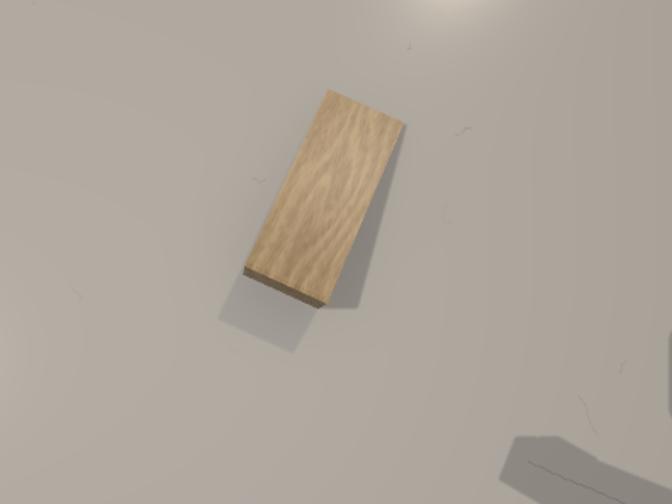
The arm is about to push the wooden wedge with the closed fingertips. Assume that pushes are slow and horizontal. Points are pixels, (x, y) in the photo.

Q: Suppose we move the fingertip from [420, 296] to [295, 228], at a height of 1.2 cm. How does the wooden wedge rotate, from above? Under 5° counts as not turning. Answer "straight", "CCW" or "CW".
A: CW
